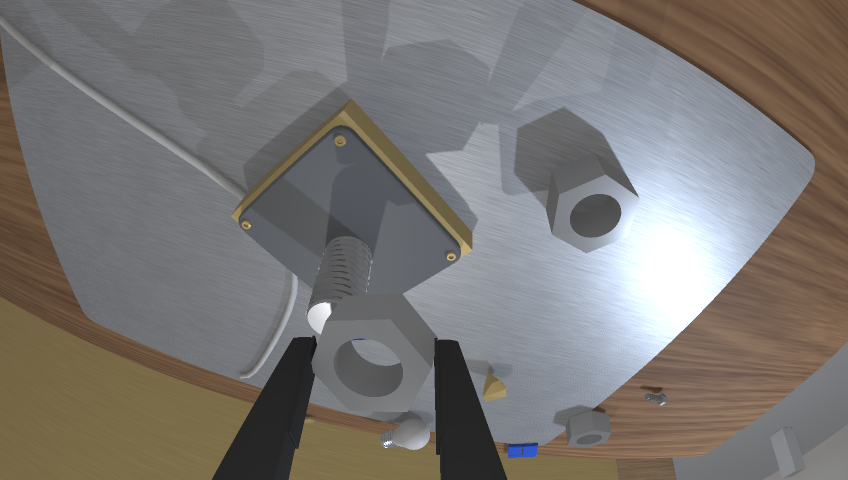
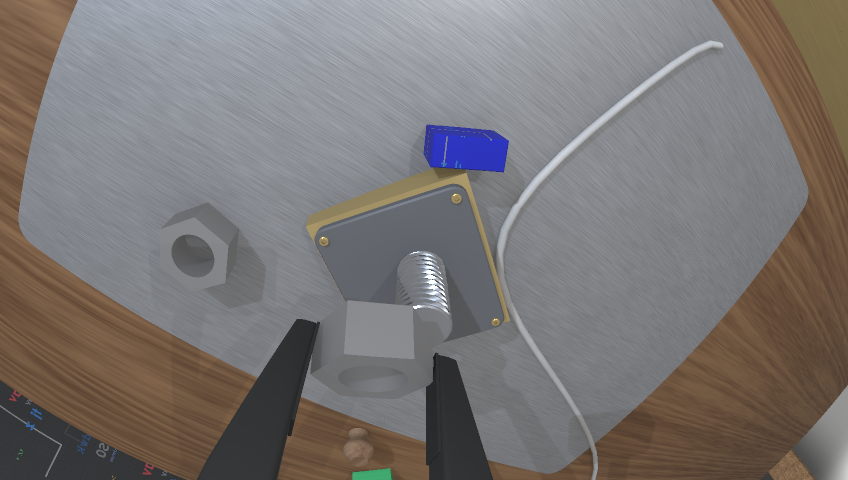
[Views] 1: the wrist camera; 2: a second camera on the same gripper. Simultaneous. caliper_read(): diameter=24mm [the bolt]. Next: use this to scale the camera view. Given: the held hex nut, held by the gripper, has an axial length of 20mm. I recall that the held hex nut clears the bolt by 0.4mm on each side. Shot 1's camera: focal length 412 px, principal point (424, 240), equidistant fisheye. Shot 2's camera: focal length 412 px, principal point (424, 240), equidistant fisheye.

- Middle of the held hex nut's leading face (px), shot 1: (381, 339)
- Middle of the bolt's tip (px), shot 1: (333, 321)
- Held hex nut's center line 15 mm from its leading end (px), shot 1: (371, 360)
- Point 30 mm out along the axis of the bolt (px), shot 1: (321, 382)
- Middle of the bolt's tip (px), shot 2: (423, 328)
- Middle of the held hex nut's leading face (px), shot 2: (374, 329)
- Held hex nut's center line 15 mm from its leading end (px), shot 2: (373, 365)
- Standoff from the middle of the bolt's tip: 8.7 mm
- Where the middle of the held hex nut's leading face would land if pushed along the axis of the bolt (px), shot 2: (375, 315)
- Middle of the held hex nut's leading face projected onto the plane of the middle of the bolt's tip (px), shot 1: (382, 322)
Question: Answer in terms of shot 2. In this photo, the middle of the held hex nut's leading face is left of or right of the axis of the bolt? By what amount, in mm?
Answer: 19.1 mm left
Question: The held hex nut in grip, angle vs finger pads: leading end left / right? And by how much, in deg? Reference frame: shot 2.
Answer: 8° left
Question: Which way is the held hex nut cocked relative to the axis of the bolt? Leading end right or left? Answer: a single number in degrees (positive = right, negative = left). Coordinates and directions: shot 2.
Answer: -2
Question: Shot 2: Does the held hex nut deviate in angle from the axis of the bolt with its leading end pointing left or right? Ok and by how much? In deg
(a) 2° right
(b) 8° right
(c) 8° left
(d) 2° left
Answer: d
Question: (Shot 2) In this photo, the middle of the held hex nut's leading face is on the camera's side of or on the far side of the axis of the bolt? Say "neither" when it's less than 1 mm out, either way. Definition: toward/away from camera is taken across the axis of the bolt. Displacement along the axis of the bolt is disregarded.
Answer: Camera's side
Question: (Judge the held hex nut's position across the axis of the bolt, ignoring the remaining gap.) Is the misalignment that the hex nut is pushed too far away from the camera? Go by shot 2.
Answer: No
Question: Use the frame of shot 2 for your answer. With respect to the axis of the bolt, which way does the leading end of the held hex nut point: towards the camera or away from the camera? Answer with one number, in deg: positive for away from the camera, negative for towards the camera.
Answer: -20
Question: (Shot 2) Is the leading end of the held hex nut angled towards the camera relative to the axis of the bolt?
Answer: Yes
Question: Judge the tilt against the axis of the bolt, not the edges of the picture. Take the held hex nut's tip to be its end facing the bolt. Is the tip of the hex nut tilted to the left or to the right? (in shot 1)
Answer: The tip is tilted to the right.
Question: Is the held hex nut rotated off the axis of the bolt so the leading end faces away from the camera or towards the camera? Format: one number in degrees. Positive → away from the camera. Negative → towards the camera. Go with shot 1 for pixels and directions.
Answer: 17
